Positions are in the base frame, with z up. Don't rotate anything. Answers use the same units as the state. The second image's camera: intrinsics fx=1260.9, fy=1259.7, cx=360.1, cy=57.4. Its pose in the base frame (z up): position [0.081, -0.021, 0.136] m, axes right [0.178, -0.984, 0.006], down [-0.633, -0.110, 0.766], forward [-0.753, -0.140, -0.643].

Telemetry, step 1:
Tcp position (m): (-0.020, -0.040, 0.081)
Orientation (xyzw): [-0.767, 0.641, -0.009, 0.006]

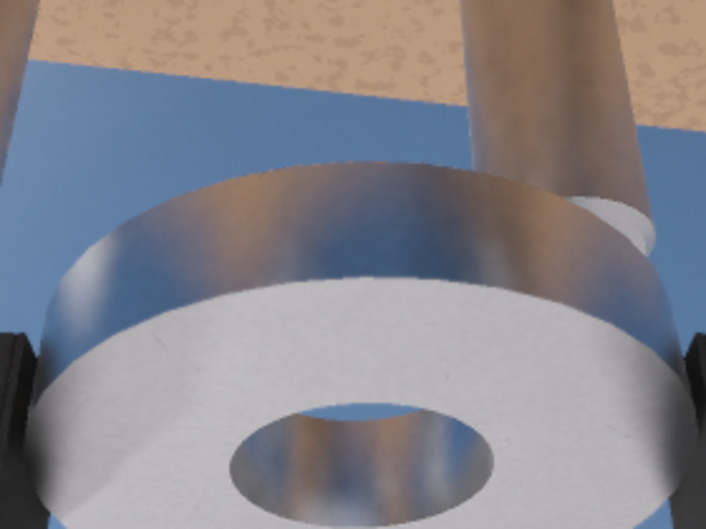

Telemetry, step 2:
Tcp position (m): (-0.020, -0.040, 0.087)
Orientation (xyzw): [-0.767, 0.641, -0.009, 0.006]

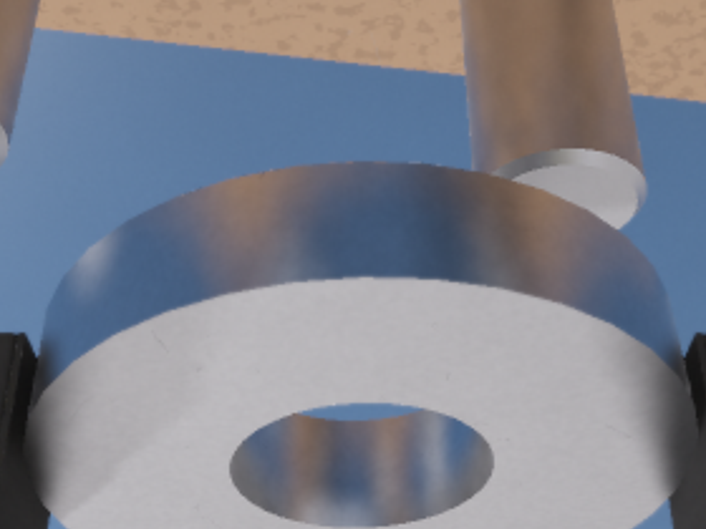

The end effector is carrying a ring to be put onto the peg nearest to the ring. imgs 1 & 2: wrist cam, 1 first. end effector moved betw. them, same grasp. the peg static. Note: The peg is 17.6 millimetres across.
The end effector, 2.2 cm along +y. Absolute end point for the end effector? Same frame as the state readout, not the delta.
(-0.020, -0.018, 0.087)
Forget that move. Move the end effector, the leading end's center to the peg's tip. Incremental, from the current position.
(-0.002, -0.021, -0.019)
